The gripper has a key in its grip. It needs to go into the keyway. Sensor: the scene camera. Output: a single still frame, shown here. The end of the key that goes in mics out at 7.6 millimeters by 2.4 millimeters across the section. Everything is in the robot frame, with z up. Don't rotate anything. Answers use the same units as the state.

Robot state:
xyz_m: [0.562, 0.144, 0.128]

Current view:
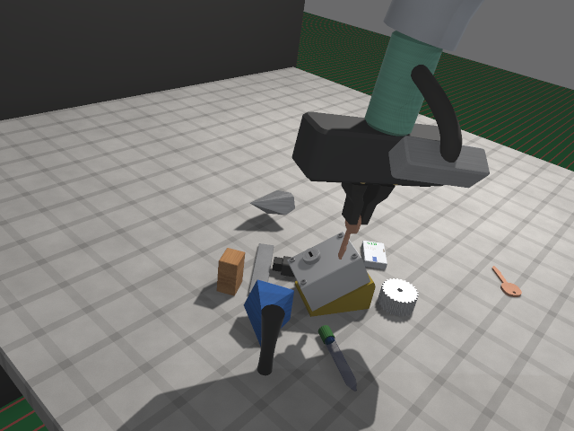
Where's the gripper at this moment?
[0.562, 0.144, 0.128]
